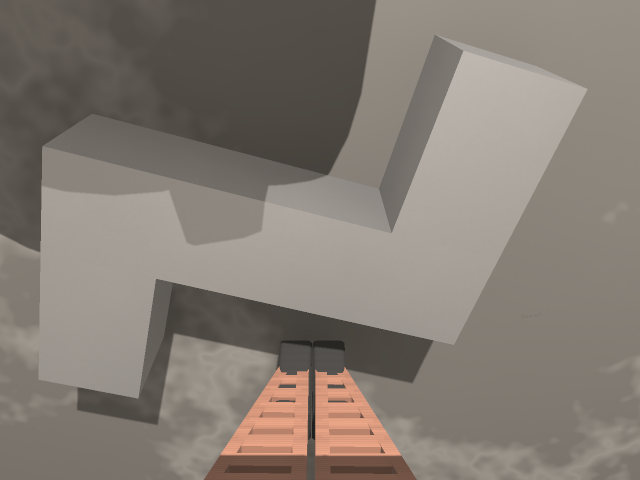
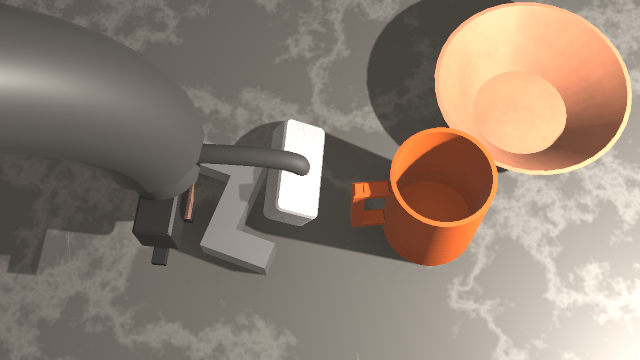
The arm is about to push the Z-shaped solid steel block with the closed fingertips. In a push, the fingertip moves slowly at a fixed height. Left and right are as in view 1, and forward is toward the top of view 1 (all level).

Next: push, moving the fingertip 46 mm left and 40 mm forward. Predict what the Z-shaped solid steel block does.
It slides, and turns clockwise by about 25° (seen from above).

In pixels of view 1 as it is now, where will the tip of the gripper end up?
[107, 216]

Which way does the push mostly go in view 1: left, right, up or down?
left
